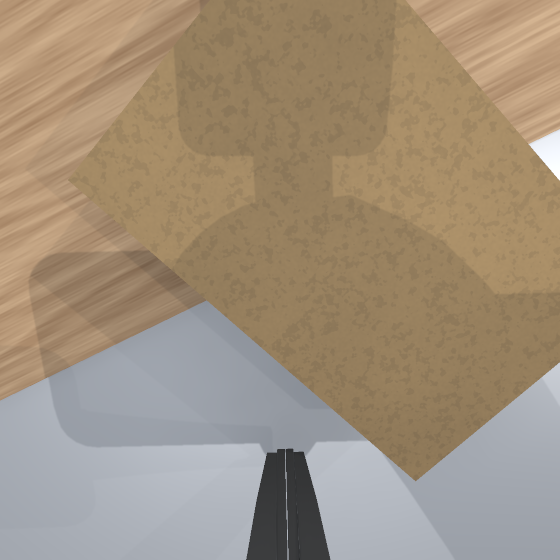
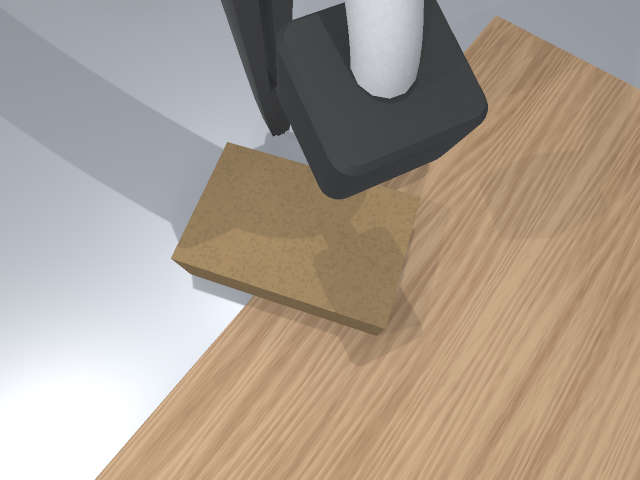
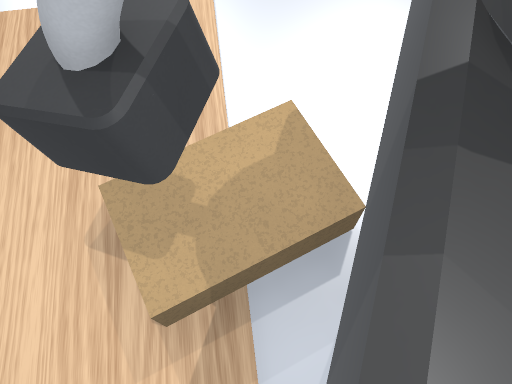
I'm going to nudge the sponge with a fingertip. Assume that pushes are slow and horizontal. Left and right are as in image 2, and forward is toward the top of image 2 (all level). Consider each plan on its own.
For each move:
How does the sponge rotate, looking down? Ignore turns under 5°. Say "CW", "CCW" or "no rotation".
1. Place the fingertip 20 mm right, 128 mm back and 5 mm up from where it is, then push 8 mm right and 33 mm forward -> CCW
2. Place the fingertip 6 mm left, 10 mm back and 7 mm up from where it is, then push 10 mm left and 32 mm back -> CCW
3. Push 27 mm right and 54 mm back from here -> CW
